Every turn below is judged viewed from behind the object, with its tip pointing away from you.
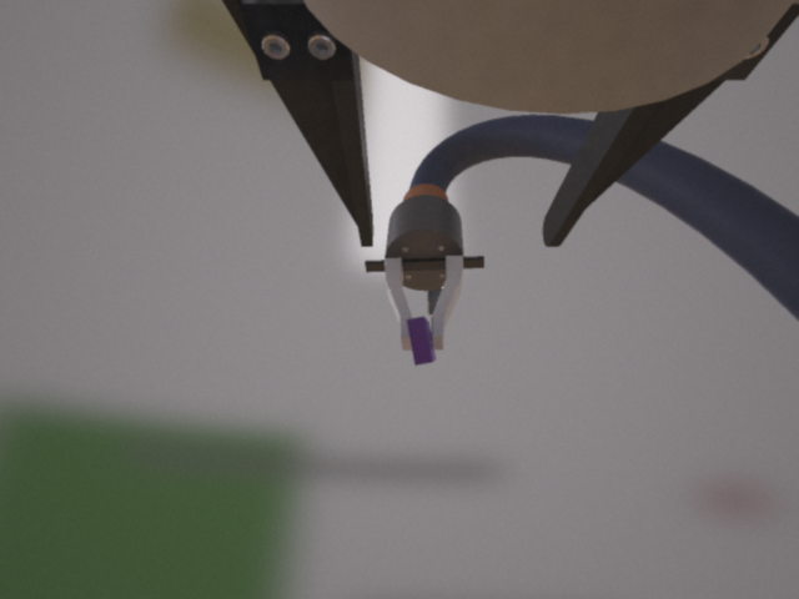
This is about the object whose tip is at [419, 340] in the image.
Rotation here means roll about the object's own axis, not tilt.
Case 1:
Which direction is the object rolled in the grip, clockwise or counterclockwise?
Clockwise
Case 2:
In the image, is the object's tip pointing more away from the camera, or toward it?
Toward
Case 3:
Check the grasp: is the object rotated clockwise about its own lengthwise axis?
Yes
